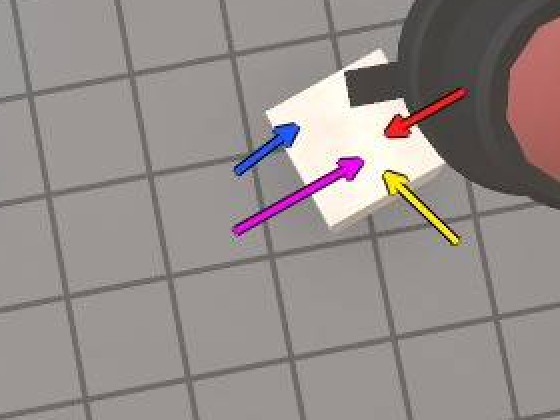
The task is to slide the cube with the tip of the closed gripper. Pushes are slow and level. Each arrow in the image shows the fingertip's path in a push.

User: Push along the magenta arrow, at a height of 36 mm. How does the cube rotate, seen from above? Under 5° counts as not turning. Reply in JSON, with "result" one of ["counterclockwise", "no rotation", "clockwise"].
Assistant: {"result": "counterclockwise"}
